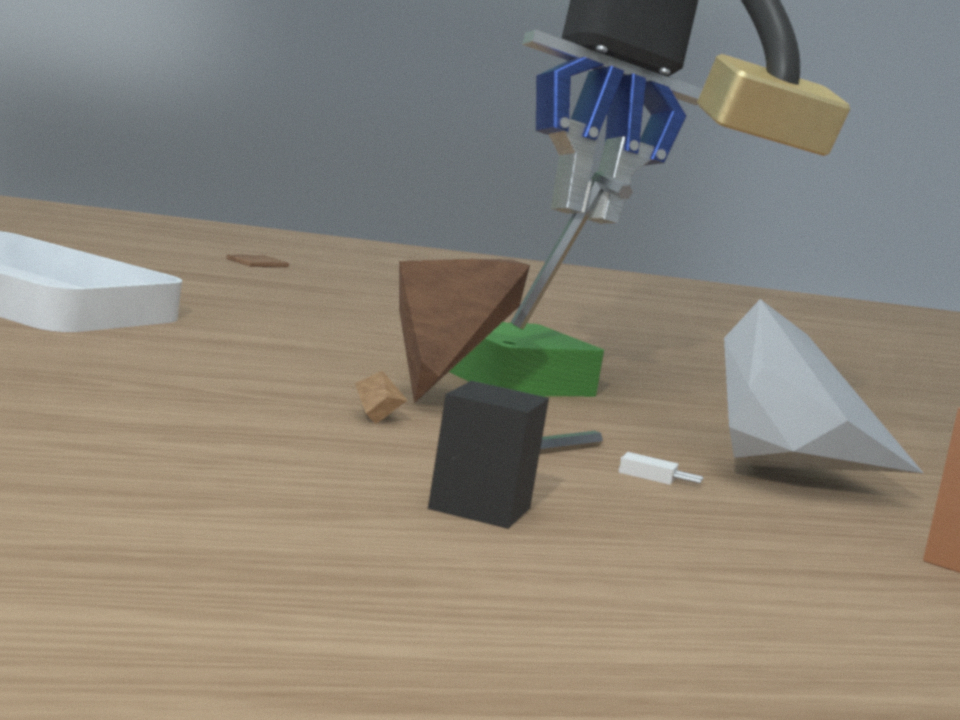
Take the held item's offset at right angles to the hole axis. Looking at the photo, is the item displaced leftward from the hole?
No
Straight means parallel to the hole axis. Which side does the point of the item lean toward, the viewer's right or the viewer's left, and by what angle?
The viewer's left, 21°
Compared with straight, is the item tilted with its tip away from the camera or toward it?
It's tilted with its tip toward the camera.
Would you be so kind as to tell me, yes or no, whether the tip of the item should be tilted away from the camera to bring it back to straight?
Yes
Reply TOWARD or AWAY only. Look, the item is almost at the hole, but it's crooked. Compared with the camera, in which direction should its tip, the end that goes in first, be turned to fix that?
AWAY
